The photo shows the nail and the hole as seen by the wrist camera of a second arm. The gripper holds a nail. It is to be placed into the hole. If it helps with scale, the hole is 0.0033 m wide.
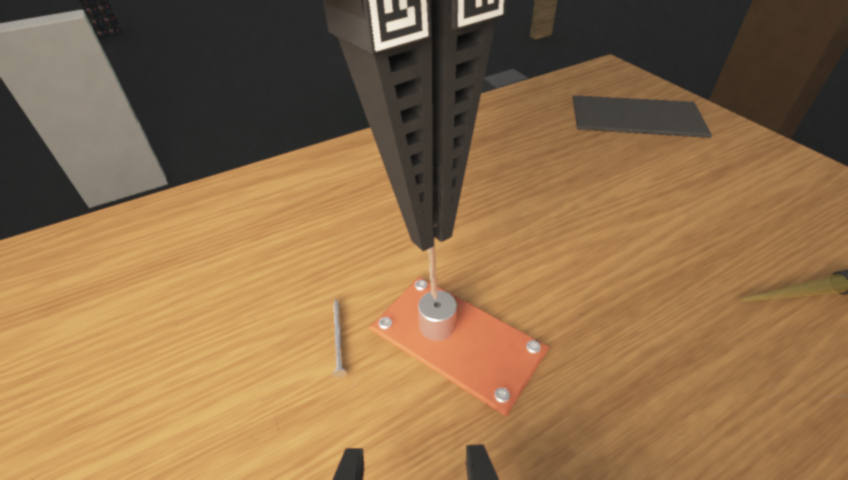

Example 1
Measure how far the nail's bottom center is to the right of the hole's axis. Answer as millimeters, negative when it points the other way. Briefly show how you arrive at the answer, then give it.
Bottom at [434, 299], hole at [437, 304]
Gap along the axis ≈ 10.3 mm
Pushed straight in, it lands at [434, 314]
Its miss has a component of 2.5 px to the left
Scale that way ≈ 2.27 px/mm
Offset = 2.5 / 2.27 = 1.1 mm
Answer: -1.1
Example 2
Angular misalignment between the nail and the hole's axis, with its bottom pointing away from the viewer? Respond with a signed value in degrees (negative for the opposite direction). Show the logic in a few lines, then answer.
If it were straight, the nail would be seen about 38° from end-on
It's seen about 42° from end-on
Its tail end leans 42 - 38 = 4° away from the viewer, so its bottom points toward the viewer
Answer: -4
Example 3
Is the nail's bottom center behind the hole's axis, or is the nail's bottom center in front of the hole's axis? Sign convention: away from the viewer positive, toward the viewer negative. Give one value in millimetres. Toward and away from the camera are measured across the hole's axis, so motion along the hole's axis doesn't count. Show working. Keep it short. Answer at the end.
Bottom at [434, 299], hole at [437, 304]
Gap along the axis ≈ 10.3 mm
Pushed straight in, it lands at [434, 314]
Its miss has a component of 9.5 px toward the viewer
Scale that way ≈ 1.83 px/mm
Offset = 9.5 / 1.83 = 5.2 mm
Answer: -5.2
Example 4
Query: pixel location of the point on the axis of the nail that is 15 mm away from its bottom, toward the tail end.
[433, 274]
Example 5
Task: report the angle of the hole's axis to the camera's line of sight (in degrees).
38
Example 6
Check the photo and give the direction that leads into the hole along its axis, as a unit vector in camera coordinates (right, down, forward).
[0.02, 0.71, 0.70]
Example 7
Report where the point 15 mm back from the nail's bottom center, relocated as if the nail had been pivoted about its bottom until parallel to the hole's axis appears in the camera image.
[434, 275]
